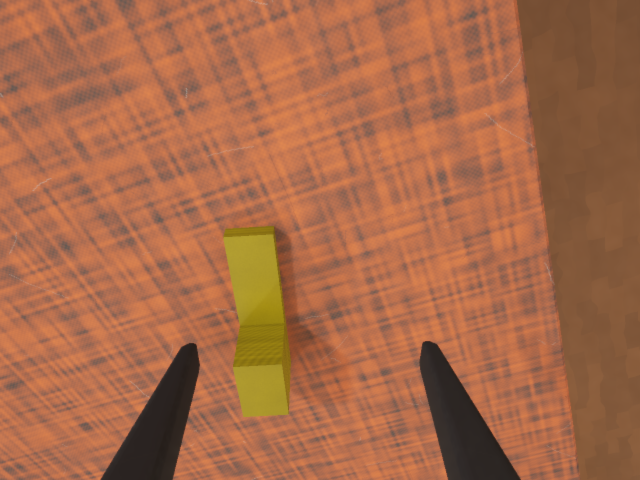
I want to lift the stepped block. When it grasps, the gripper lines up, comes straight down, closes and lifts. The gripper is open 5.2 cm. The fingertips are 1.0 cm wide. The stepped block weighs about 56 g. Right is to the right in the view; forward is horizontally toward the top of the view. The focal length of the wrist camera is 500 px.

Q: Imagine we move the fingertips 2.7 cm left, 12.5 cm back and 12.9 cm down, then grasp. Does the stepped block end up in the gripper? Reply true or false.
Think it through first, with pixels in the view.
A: Open fingertips: (220, 351) and (310, 350)
Their height above the table: 2.4 cm
Way in: clear.
The fingers overlap it by 1.9 cm from their tips.
Width at the pads: 2.6 cm
Once gripped, the pads press on it head-on.
Weight: about 56 g
Center of mass: (262, 343), 0.1 cm horizontally from the middle of where it's gripped
The pads can hold that.
Answer: true

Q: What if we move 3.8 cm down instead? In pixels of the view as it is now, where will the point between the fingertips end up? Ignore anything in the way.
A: (309, 262)

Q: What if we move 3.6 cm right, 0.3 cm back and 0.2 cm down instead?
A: (459, 355)

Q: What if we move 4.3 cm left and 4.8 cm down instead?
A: (171, 244)

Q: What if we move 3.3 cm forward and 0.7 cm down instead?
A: (308, 214)
